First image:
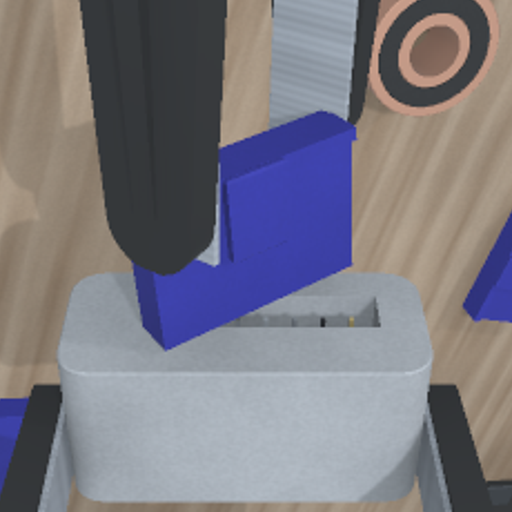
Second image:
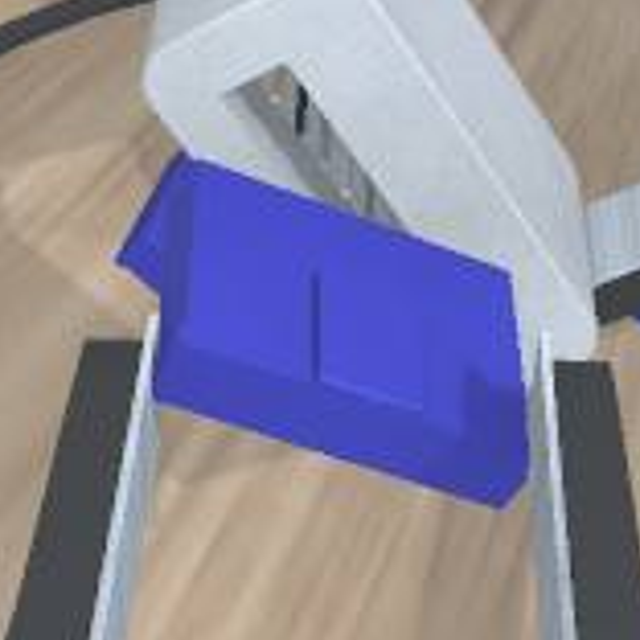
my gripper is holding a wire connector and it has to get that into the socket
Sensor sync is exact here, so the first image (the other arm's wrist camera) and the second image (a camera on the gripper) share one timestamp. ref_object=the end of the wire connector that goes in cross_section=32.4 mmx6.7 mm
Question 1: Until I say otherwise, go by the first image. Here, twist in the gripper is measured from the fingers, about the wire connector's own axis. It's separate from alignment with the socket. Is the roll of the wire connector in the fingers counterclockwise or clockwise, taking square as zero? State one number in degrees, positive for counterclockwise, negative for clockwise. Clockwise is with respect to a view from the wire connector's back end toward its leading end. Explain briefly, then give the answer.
Across its leading end, its midline runs from [154, 340] to [338, 256]
Square in the fingers, that would run from [187, 362] to [305, 240]
So it's rolled about 25° clockwise
Answer: -25
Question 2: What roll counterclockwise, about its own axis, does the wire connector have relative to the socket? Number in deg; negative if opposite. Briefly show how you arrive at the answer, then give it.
Across its leading end, its midline runs from [154, 340] to [338, 256]
Matched to the socket, that would run from [141, 302] to [360, 290]
So it's rolled about 33° counterclockwise
Answer: 33
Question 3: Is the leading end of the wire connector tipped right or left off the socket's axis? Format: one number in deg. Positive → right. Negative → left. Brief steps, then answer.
Leading end at [250, 296]
20 mm back along its center line: [240, 180]
If it were straight, that would be at [251, 179]
The difference has a component of 10.4 px left
At about 7.39 px/mm, that's 10.4 / 7.39 = 1.4 mm
Its back end leans asin(1.4 / 20) = 4° that way, so its leading end points right
Answer: 4
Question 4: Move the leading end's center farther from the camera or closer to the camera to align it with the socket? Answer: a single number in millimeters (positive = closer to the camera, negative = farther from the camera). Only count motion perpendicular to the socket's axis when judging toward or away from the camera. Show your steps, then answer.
The first image: leading end at [250, 296], socket at [266, 311]
The second image: leading end at [342, 237], socket at [346, 204]
Let g be the gap along the axis, d the offset away from the first image's camera, and s the offset to the right in the first image
s ≈ -2.3 mm
In the first image it looks 2.1 mm out along the axis: 0.78 g + 0.62 d + 0.01 s = 2.1
In the second image it looks -0.3 mm across the axis (right is positive): -0.86 d - 0.52 s = -0.3
Solving: g = 1.3 mm, d = 1.7 mm
Answer: 1.7
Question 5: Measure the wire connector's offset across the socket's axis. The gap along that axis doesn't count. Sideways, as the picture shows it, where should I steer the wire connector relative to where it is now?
Further right
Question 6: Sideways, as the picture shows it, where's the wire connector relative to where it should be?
Too far left
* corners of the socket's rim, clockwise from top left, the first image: [156, 296], [375, 296], [380, 326], [152, 326]
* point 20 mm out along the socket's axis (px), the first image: [268, 195]
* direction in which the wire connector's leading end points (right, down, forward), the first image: [0.07, 0.80, 0.59]
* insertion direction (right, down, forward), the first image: [0.00, 0.81, 0.59]
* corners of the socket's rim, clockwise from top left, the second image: [218, 95], [286, 62], [463, 305], [399, 332]
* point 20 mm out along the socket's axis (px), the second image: [341, 351]
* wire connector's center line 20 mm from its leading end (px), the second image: [346, 396]
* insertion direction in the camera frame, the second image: [0.02, -0.58, 0.81]
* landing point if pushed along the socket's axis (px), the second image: [342, 228]
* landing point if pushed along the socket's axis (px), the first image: [250, 303]
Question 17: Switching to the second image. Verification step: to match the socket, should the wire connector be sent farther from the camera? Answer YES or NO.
NO
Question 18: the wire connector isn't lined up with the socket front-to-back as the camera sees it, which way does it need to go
forward, toward the camera
